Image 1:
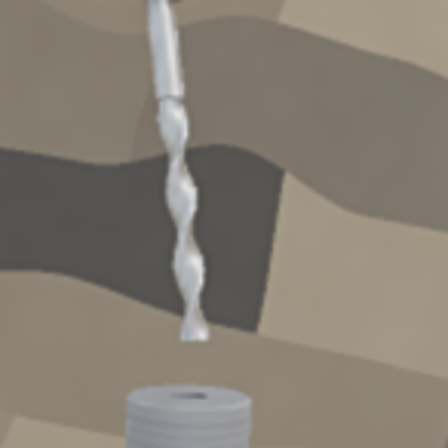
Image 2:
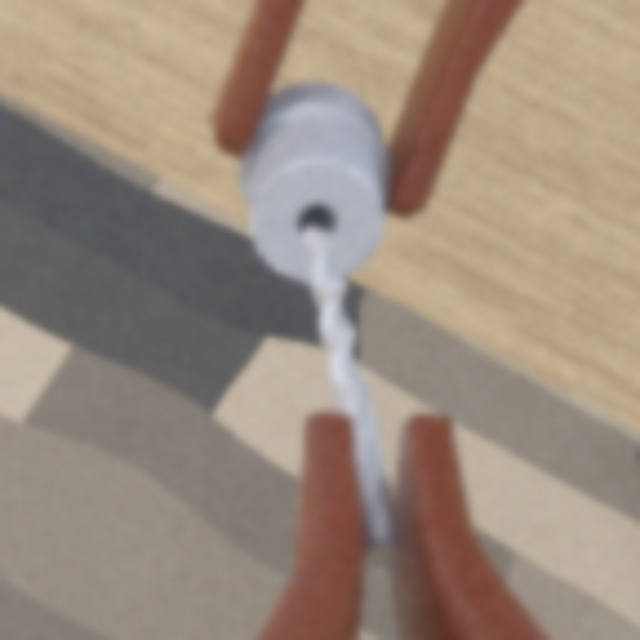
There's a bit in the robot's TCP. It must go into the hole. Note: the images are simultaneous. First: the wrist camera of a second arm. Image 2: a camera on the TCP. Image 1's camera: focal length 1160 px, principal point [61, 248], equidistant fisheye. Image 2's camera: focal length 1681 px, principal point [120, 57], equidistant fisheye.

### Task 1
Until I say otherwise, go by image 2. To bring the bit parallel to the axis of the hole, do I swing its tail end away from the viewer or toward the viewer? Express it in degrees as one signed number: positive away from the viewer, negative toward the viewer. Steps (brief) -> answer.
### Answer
Leading end at [319, 236]
30 mm back along its center line: [354, 413]
If it were straight, that would be at [328, 371]
The difference has a component of 45.4 px away from the viewer
At about 10.52 px/mm, that's 45.4 / 10.52 = 4.3 mm
Its tail end leans asin(4.3 / 30) = 8° that way, so its leading end points toward the viewer
Answer: -8

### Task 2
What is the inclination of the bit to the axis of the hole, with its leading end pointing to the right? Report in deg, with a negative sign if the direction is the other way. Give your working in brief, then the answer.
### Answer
Leading end at [319, 236]
30 mm back along its center line: [354, 413]
If it were straight, that would be at [328, 371]
The difference has a component of 24.0 px to the right
At about 11.92 px/mm, that's 24.0 / 11.92 = 2.0 mm
Its tail end leans asin(2.0 / 30) = 4° that way, so its leading end points to the left
Answer: -4

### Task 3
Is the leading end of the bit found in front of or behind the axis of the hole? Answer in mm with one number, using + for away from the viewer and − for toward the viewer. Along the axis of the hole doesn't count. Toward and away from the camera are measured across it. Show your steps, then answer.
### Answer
Image 2: leading end at [319, 236], hole at [317, 222]
Image 1: leading end at [195, 339], hole at [189, 395]
Let g be the gap along the axis, d the offset away from image 2's camera, and s the offset to the right in image 2
s ≈ 0.1 mm
In image 2 it looks 1.4 mm out along the axis: 0.37 g + 0.93 d = 1.4
In image 1 it looks 6.2 mm out along the axis: 0.98 g + 0.15 d - 0.09 s = 6.2
Solving: g = 6.5 mm, d = -1.1 mm
Answer: -1.1
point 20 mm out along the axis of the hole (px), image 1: [195, 216]
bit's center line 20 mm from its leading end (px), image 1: [177, 160]
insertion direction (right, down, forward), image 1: [-0.02, 1.00, 0.06]
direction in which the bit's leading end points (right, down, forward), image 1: [0.10, 0.99, -0.04]
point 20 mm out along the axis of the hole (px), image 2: [322, 302]
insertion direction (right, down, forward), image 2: [0.08, -0.28, 0.96]
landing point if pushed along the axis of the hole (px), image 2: [317, 212]
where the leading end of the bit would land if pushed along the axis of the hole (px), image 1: [193, 397]

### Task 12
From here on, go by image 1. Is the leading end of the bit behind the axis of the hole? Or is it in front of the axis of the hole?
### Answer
in front

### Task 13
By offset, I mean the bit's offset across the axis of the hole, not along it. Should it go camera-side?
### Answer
No.

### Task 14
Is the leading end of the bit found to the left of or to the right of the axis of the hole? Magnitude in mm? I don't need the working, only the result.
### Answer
0.5 mm right
